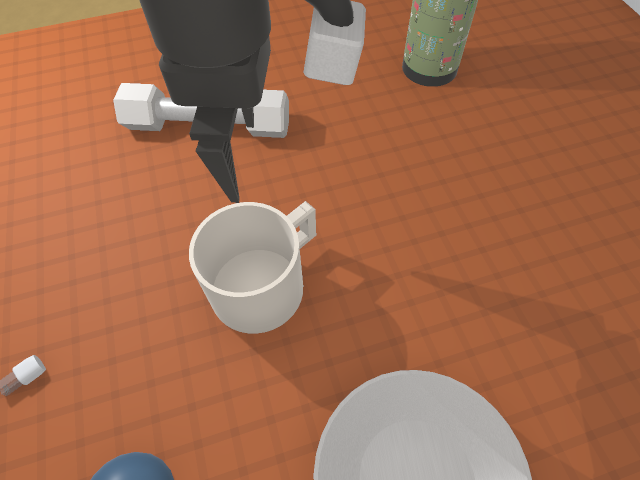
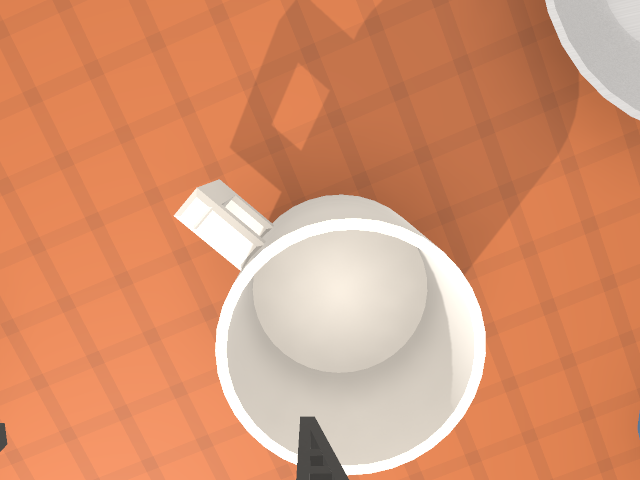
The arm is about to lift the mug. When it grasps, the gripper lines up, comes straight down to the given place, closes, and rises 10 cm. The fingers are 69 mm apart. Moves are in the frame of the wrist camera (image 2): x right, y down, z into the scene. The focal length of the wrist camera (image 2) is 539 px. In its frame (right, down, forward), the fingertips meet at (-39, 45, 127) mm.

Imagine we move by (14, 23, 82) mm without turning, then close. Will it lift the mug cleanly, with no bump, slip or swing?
No

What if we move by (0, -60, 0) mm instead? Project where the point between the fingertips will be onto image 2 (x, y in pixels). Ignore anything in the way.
(153, 175)
